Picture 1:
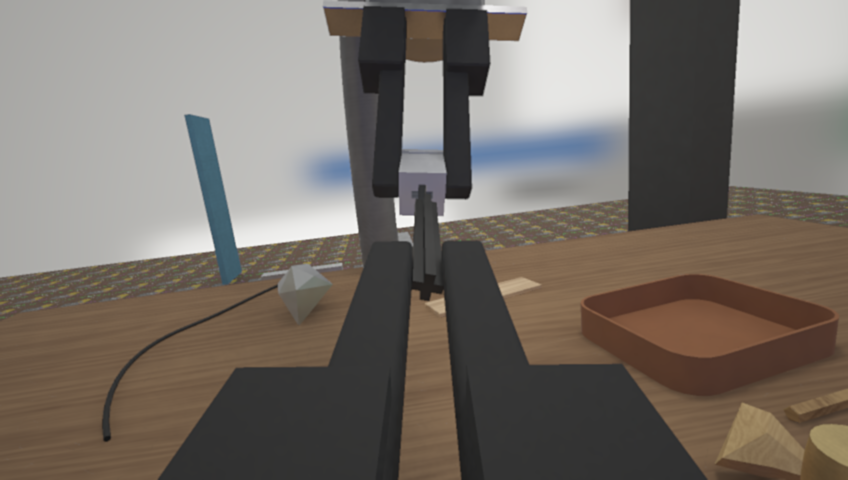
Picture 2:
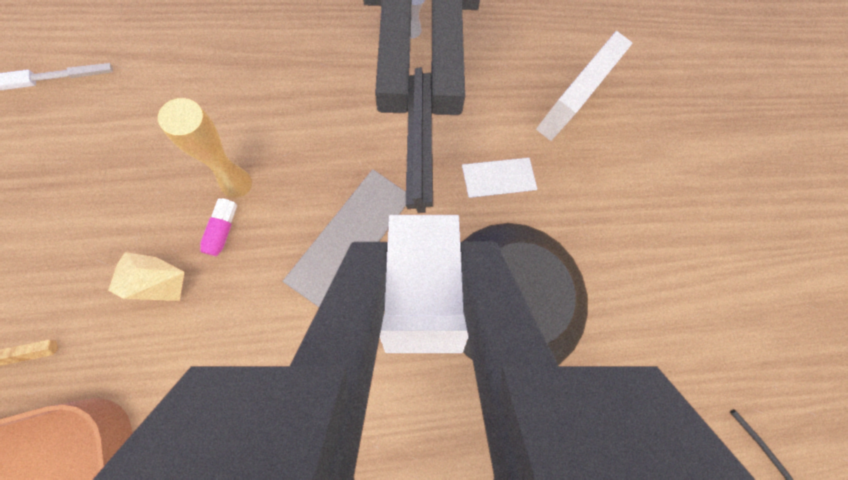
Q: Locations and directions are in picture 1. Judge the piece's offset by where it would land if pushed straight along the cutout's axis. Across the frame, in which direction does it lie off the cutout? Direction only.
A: right
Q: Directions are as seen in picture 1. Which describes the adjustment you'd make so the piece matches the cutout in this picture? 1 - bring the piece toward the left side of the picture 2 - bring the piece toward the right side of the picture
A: 1
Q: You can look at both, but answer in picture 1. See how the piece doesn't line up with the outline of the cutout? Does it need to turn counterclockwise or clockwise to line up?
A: counterclockwise
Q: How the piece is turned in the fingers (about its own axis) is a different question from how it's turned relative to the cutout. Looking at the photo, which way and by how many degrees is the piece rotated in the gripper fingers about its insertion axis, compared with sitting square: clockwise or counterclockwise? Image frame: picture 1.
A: clockwise, 12°
